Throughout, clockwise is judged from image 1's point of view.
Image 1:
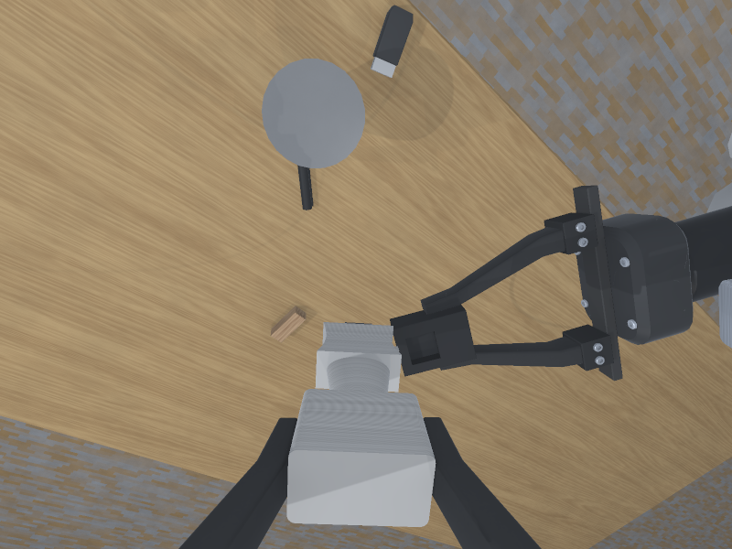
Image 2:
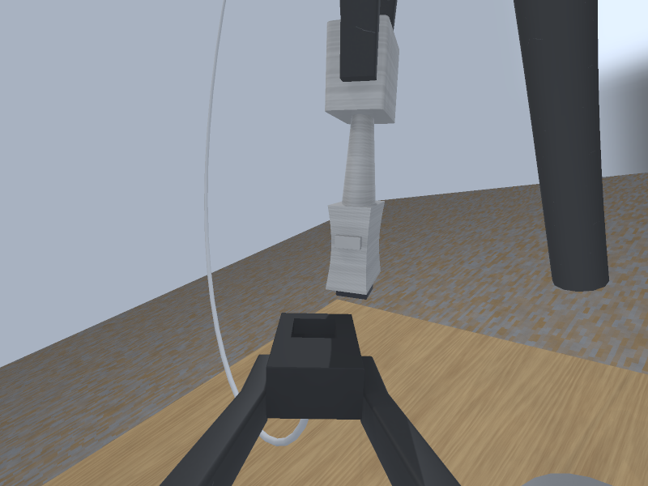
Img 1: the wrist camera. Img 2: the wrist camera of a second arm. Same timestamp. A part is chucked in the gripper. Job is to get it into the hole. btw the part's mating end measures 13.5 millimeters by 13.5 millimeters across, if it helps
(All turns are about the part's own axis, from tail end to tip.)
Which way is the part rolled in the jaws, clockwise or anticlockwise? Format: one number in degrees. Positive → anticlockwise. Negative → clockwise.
-3
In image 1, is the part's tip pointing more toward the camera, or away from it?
Away
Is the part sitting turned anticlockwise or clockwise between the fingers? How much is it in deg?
Clockwise, 3 degrees
